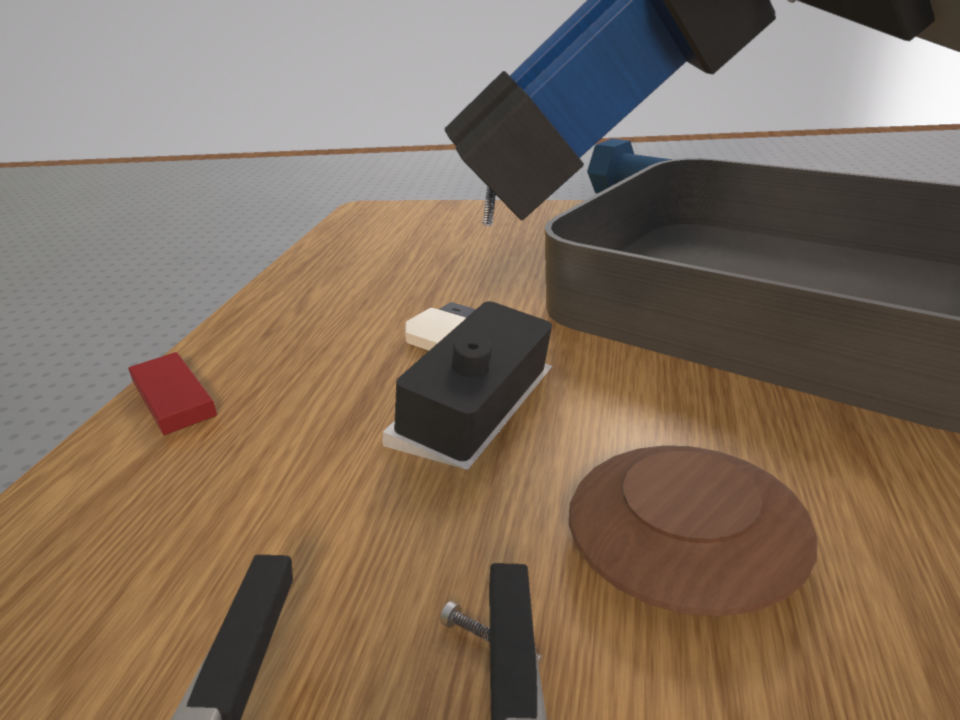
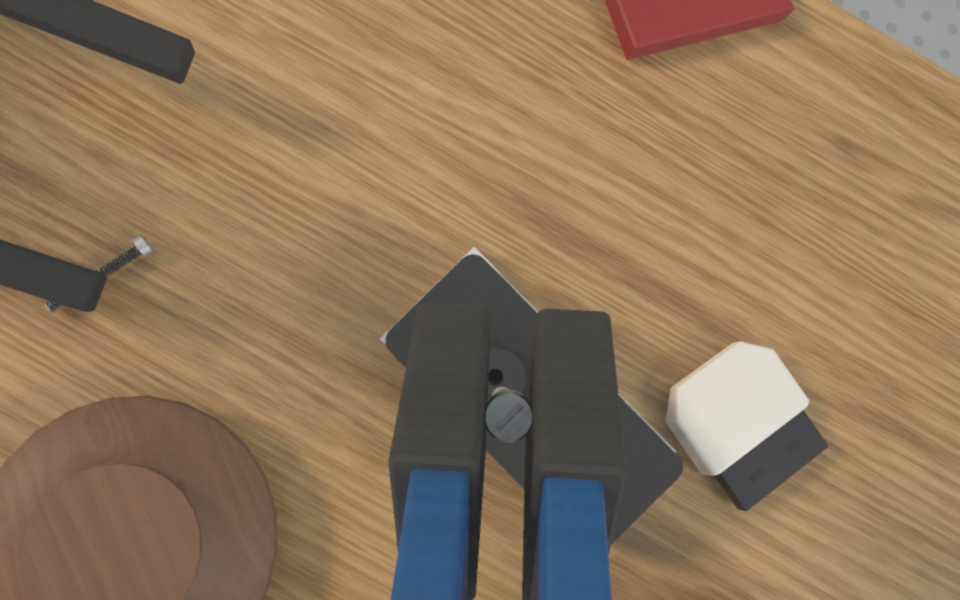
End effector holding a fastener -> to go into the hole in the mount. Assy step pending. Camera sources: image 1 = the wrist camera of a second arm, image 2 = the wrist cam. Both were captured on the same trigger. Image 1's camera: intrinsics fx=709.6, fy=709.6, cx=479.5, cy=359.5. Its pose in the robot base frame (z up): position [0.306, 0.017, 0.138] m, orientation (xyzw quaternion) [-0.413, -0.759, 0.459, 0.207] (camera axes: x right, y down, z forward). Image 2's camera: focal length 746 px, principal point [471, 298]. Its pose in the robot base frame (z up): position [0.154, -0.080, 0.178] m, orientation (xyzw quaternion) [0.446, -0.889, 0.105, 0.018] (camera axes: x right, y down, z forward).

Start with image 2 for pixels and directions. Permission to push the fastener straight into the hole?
Yes. It's lined up and straight, so slide it straight in.
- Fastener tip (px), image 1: [487, 224]
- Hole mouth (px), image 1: [472, 346]
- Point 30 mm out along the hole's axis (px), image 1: [482, 262]
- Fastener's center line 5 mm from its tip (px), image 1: [489, 207]
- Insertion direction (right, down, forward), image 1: [-0.10, 0.82, 0.57]
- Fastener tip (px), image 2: [501, 396]
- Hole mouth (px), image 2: [495, 377]
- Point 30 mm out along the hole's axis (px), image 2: [499, 389]
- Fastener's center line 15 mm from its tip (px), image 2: [505, 407]
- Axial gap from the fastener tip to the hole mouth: 42 mm
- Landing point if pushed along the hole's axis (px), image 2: [495, 377]
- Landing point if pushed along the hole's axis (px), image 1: [473, 346]
